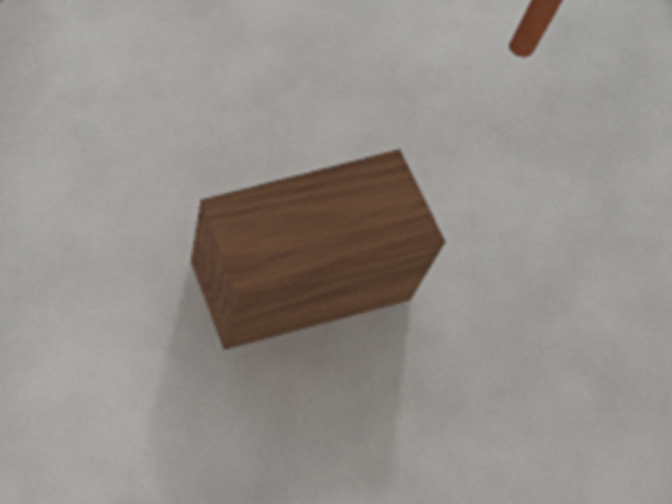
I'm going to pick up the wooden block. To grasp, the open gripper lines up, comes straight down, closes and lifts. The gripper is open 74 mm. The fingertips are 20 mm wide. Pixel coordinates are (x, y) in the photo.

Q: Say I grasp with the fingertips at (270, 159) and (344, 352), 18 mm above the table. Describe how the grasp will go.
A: It's held firmly, and lifts cleanly.
